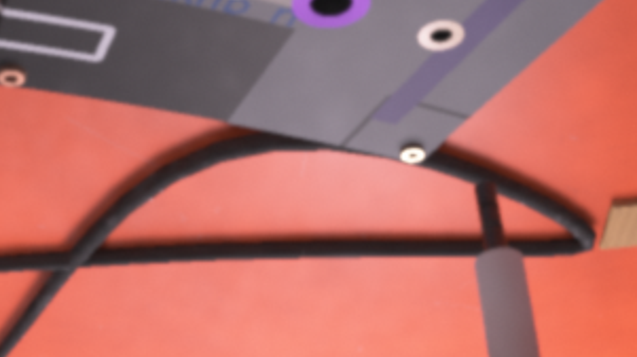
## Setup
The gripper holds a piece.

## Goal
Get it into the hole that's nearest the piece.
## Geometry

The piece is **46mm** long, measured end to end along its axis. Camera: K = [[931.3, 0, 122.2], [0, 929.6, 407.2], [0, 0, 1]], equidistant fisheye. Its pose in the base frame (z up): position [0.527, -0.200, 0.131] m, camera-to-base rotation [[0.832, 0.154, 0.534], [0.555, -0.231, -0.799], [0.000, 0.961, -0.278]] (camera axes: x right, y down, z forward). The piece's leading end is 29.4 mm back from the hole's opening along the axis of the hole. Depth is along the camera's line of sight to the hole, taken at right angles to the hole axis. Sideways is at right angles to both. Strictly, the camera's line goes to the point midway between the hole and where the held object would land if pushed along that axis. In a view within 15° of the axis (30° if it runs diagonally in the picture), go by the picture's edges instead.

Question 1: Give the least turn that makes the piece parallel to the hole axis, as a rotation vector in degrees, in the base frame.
[4, 5, 0]
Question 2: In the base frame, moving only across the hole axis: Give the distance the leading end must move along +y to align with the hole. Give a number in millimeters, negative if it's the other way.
-1.3
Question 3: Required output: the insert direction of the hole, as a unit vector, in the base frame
[0.00, 0.00, -1.00]
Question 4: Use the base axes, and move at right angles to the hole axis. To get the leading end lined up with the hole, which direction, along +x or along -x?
-x
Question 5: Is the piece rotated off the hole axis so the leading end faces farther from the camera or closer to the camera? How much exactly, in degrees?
farther, 7°
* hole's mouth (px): (441, 35)
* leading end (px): (484, 185)
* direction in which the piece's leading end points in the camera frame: [0.04, -0.92, 0.39]
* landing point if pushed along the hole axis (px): (453, 36)
